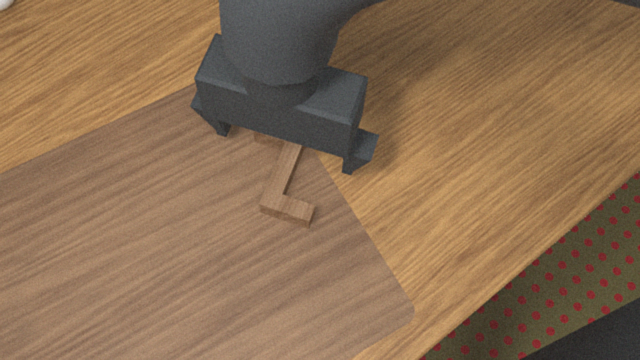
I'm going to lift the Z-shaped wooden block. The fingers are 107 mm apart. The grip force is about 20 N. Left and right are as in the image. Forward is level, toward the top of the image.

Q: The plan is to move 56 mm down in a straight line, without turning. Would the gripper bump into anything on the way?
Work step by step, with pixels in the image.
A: Path of the gripper's tip: (285, 148) to (287, 174)
Height above the table: 31 mm to -24 mm
After 32 mm, a finger hits the table at (352, 177).
Answer: Yes.
